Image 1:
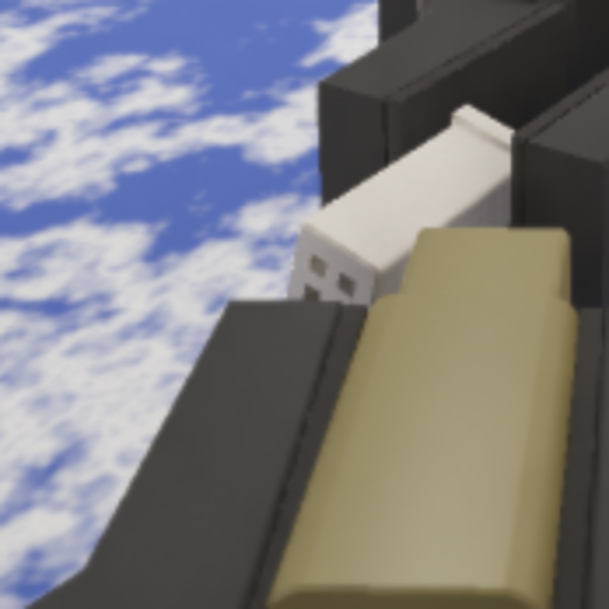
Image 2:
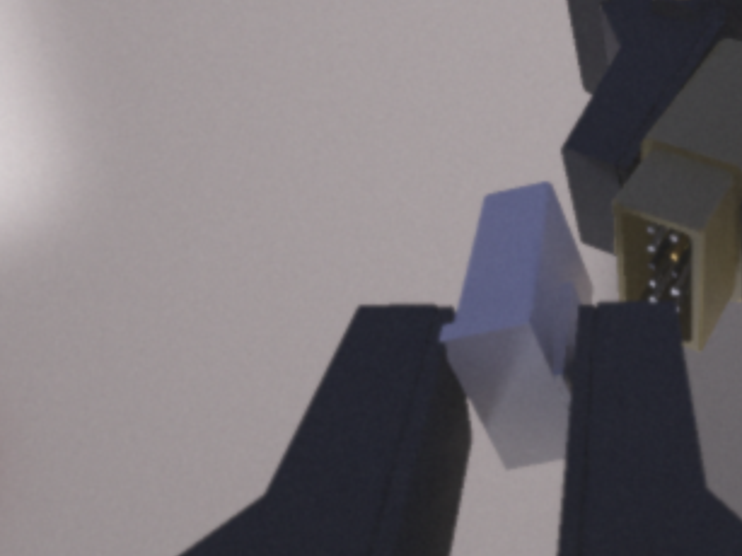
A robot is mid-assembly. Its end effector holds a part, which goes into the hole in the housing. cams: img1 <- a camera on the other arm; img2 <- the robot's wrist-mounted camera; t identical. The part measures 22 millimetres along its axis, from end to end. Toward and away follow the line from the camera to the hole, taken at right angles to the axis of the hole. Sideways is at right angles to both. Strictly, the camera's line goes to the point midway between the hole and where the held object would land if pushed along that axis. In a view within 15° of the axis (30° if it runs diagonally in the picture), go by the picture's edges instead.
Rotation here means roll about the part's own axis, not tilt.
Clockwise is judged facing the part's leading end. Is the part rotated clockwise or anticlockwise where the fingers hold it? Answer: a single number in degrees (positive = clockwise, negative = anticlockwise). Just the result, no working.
15
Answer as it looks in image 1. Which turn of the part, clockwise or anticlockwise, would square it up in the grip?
anticlockwise
